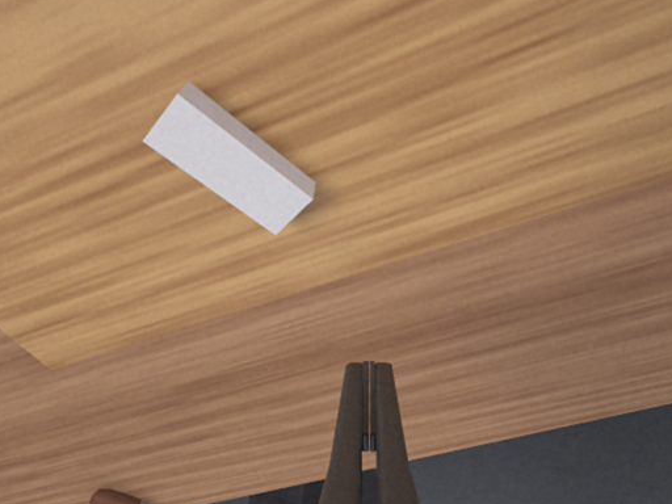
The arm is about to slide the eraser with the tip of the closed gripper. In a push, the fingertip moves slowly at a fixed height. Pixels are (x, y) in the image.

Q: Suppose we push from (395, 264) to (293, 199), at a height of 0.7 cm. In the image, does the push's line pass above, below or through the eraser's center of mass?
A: Through it

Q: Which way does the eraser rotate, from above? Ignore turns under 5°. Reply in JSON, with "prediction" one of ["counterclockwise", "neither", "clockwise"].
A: {"prediction": "neither"}
